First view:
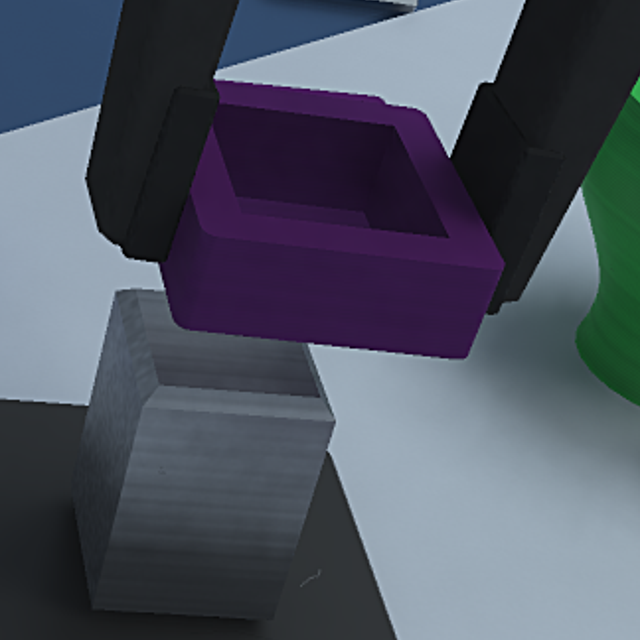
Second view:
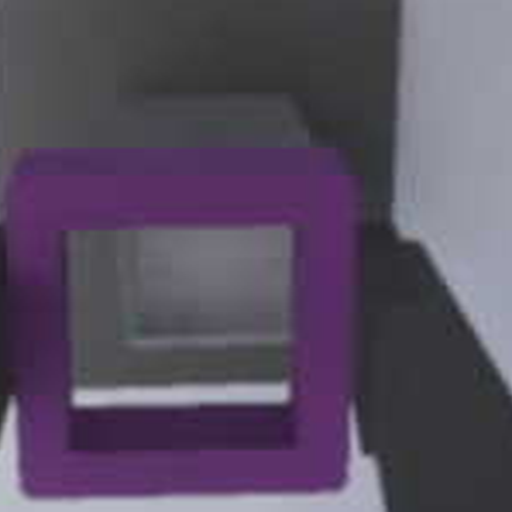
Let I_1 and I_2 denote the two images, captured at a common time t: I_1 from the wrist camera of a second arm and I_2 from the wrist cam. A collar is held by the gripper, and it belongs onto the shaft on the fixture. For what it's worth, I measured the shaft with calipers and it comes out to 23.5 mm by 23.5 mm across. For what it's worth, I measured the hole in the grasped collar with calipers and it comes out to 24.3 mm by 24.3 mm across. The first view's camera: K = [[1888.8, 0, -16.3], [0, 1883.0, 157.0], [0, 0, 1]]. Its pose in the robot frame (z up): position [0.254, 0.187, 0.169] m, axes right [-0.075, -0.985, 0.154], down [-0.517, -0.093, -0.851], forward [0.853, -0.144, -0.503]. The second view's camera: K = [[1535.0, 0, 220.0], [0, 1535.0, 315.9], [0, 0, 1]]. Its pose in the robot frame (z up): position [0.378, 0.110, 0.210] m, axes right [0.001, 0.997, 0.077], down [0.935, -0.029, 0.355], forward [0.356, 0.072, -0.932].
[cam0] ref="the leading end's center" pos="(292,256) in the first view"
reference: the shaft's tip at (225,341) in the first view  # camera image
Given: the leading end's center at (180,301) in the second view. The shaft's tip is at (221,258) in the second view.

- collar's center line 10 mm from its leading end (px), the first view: (315,187)
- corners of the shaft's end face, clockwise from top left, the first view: (135,288), (285,301), (320,397), (159,385)
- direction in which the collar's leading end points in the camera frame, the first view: [-0.19, 0.84, 0.51]
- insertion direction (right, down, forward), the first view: [-0.15, 0.85, 0.50]
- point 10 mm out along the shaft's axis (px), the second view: (228,286)
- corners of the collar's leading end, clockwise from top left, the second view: (13,148), (342,144), (334,442), (28,449)
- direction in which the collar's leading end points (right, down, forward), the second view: [-0.04, -0.34, 0.94]
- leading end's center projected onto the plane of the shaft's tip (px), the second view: (174,264)
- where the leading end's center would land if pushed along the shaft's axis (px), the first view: (267,342)
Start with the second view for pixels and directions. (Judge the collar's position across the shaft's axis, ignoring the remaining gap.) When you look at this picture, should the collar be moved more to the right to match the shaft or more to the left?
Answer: right
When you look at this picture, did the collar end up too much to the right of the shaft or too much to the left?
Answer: left
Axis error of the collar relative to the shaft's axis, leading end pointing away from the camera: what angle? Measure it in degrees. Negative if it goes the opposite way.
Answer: 1
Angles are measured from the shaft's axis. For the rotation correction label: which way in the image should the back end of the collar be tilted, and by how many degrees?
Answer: Right, 2°
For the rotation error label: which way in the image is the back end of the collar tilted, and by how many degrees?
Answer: Left, 2°
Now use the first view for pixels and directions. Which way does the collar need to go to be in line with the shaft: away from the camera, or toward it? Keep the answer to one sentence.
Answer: It needs to go toward the camera.
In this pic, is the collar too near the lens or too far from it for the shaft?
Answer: Too far
